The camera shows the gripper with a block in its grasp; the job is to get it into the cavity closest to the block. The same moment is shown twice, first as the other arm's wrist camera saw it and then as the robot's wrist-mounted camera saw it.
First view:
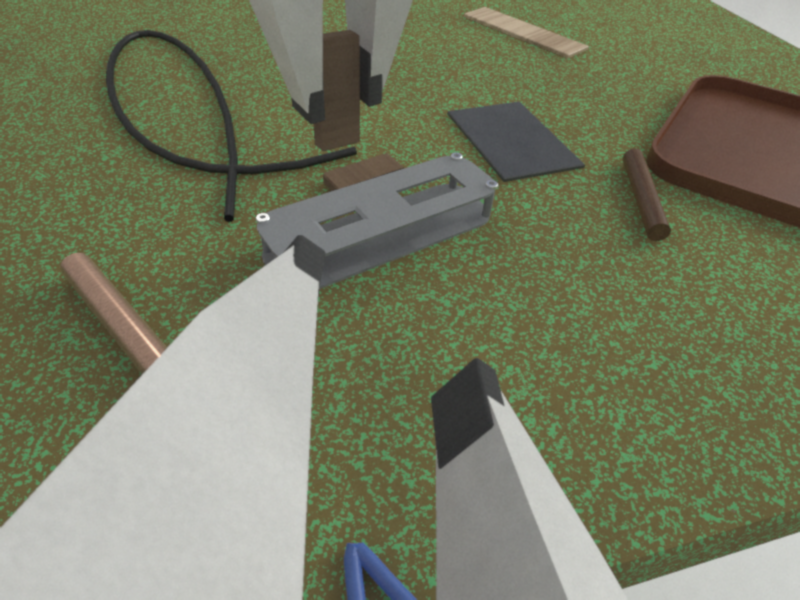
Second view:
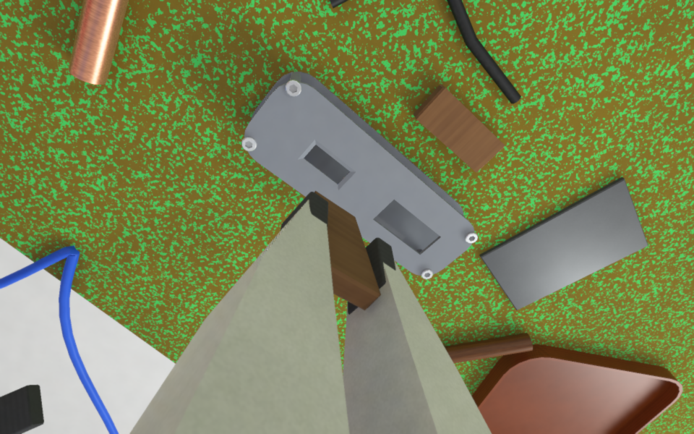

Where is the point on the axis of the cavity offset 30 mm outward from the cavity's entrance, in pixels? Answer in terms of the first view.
(339,168)

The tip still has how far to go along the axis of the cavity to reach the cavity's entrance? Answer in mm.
42.3 mm

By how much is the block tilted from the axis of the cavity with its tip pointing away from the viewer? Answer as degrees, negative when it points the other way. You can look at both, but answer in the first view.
-5

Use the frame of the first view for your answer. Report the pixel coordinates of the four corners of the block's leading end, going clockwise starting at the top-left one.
(317,146), (351,138), (357,143), (323,151)

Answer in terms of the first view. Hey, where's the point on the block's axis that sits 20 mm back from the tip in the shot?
(336,102)

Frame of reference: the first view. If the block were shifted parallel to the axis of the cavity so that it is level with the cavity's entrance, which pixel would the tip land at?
(340,218)

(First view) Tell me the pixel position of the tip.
(337,145)

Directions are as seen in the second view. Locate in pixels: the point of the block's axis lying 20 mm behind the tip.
(336,237)

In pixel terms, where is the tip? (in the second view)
(329,209)

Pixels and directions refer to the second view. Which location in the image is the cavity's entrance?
(327,165)

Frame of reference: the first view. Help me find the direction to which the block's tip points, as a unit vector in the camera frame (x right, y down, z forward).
[-0.04, 0.76, 0.65]

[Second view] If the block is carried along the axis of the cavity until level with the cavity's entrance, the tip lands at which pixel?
(327,164)

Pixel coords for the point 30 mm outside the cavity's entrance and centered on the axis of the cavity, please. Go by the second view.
(328,195)

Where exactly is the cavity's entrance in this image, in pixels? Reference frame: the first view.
(340,219)
